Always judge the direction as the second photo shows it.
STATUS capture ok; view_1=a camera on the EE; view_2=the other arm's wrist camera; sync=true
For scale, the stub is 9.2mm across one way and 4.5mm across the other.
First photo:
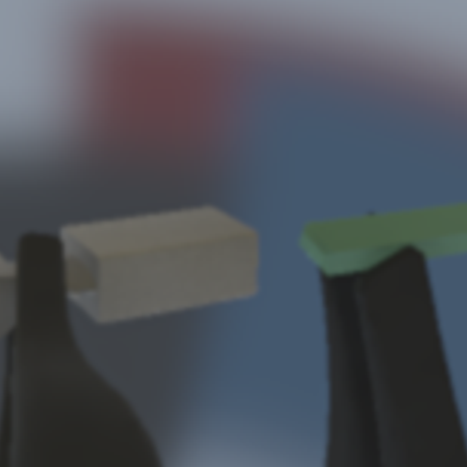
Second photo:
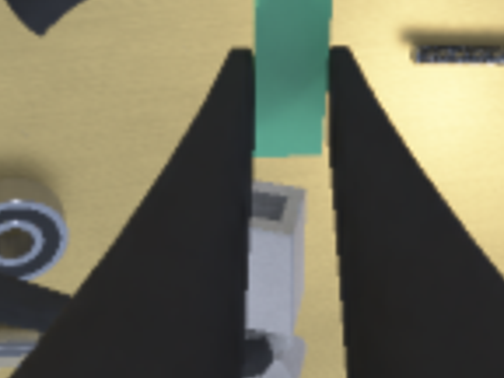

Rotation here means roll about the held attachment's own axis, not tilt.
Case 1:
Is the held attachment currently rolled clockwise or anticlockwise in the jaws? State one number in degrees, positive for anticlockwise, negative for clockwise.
-17
